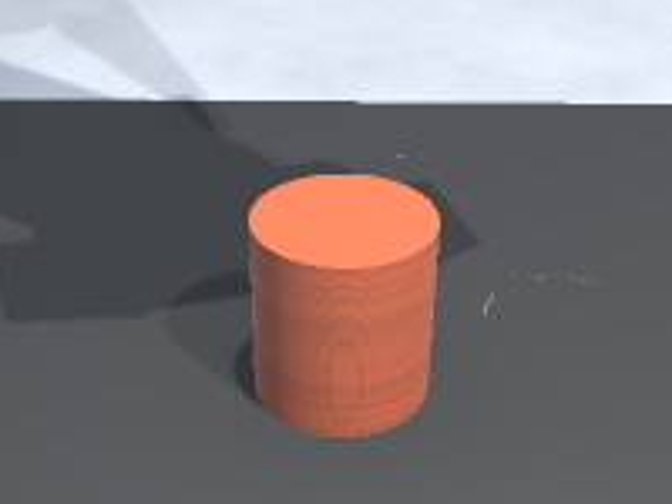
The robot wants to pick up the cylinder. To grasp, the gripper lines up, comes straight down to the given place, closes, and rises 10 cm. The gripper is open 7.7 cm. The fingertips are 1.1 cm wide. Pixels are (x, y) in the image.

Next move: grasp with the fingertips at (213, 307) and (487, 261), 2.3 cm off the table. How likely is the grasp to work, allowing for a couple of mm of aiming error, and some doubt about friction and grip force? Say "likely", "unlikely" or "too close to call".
likely
